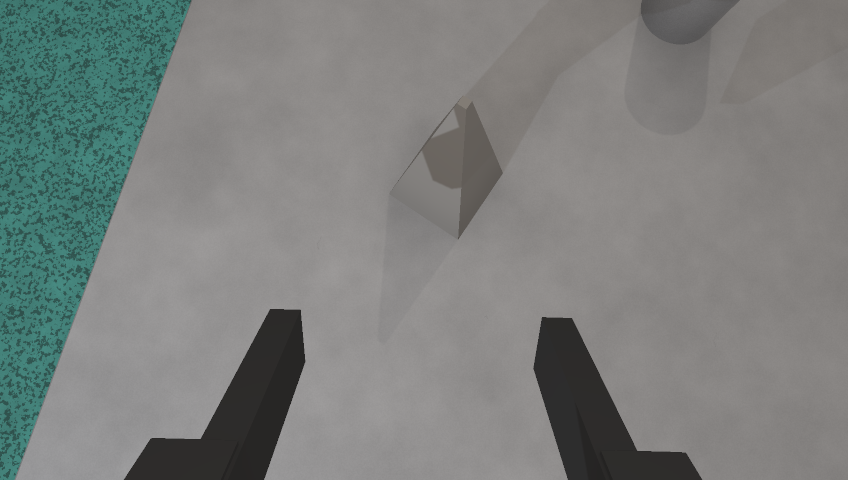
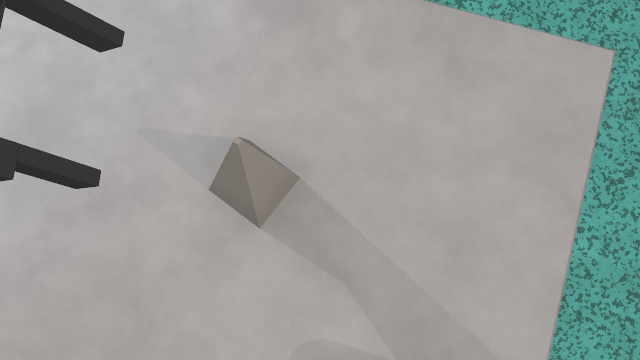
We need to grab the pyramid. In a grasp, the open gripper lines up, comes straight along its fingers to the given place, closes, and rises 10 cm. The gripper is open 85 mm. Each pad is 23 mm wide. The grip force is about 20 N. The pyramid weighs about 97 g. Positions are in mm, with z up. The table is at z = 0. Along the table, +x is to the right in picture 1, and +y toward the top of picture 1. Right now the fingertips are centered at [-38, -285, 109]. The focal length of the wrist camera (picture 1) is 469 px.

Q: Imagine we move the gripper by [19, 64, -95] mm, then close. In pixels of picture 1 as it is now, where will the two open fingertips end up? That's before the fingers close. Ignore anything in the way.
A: [379, 219] and [524, 224]

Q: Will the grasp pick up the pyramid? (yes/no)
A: no

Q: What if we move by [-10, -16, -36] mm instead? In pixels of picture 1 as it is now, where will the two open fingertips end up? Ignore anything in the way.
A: [298, 371] and [494, 377]

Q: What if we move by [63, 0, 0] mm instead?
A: [476, 335] and [706, 342]

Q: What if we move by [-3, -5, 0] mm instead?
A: [295, 349] and [529, 355]

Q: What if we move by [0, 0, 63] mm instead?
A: [239, 343] and [606, 354]
